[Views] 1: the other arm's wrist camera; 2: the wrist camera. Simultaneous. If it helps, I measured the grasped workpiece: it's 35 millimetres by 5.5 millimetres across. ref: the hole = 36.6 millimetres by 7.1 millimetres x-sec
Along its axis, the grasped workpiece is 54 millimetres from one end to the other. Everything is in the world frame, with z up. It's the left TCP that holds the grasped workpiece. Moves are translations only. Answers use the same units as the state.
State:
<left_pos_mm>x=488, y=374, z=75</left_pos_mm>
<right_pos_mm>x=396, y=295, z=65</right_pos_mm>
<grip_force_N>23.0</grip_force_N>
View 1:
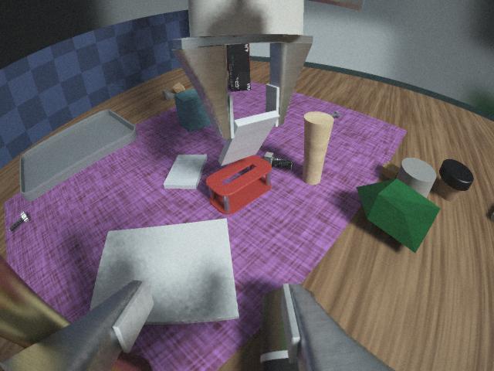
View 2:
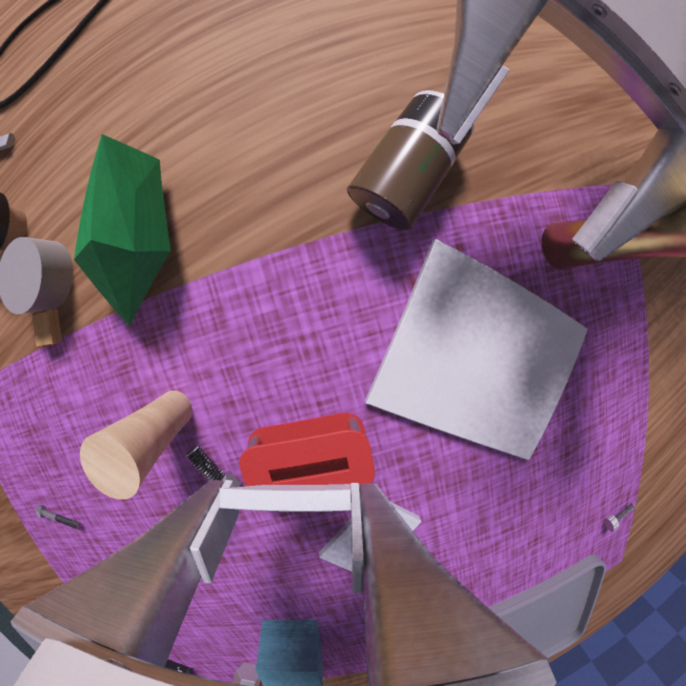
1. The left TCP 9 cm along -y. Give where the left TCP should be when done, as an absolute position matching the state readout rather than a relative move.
x=488, y=284, z=75
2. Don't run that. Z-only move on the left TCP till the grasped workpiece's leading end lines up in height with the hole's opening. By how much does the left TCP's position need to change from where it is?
x=0, y=0, z=-17
